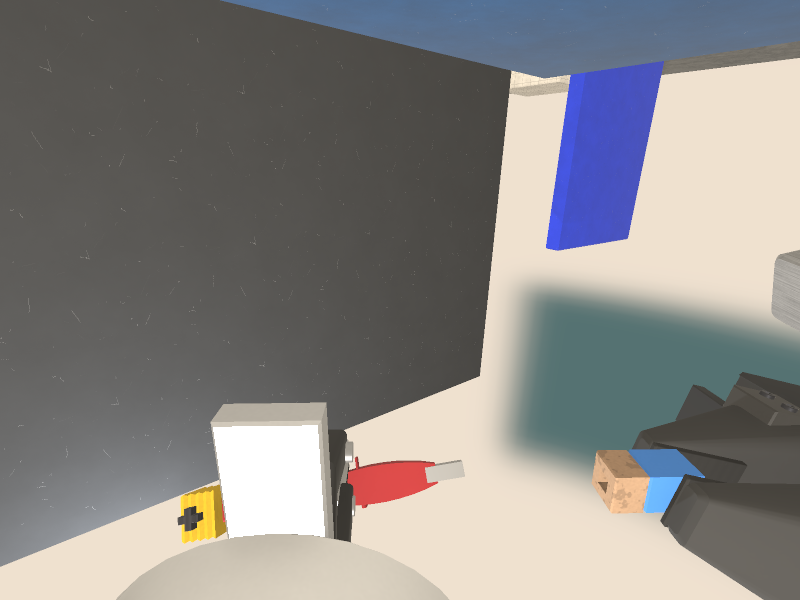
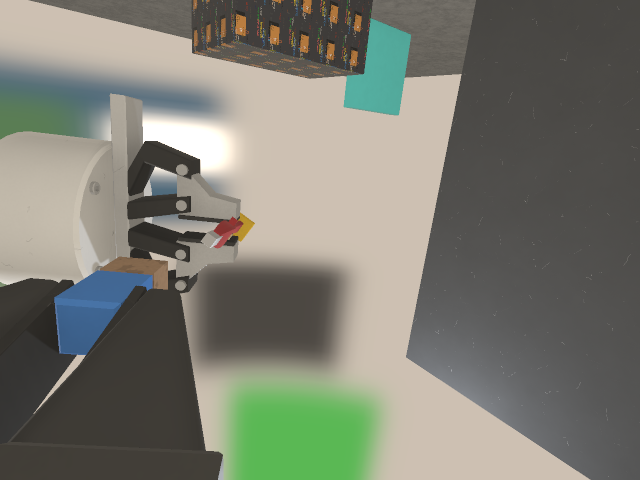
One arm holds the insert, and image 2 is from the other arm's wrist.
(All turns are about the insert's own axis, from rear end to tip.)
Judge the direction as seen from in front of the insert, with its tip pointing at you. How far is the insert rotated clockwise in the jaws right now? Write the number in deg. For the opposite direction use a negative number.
31.4
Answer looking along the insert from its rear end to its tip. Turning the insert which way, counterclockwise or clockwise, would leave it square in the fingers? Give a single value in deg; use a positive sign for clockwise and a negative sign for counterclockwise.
31.4
